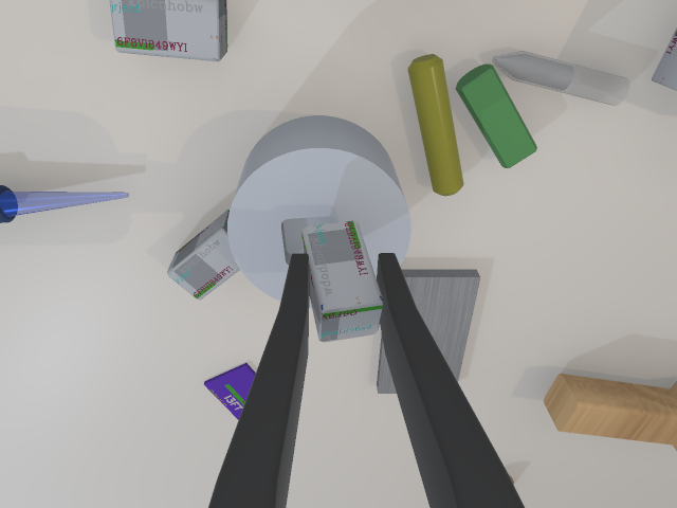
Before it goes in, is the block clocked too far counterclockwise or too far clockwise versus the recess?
clockwise
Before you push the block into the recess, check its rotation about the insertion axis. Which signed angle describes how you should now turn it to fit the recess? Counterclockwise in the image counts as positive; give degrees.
+4°
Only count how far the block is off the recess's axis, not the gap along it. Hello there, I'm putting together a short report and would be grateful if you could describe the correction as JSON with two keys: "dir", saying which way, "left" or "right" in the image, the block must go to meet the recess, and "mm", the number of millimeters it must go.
{"dir": "left", "mm": 6}
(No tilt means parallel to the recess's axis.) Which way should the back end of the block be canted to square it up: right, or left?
It should be canted left.
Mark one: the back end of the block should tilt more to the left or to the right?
left
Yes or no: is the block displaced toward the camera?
Yes
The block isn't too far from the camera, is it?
No, it isn't.
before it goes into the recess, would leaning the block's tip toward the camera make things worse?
yes
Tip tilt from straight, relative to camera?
19° toward the camera.
